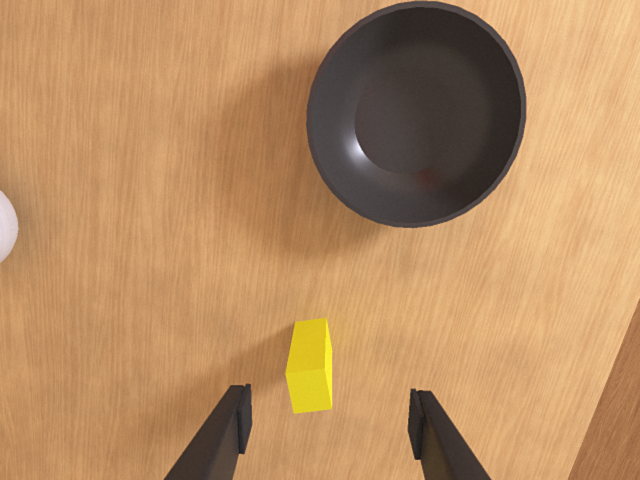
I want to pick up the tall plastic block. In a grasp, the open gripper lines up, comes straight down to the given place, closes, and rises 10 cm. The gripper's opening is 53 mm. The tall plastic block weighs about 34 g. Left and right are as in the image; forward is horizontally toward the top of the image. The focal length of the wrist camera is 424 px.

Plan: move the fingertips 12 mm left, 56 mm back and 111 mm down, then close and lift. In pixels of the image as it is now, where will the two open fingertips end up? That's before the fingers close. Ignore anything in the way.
[268, 369] and [353, 371]

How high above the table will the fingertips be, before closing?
39 mm

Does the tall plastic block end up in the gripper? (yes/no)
yes
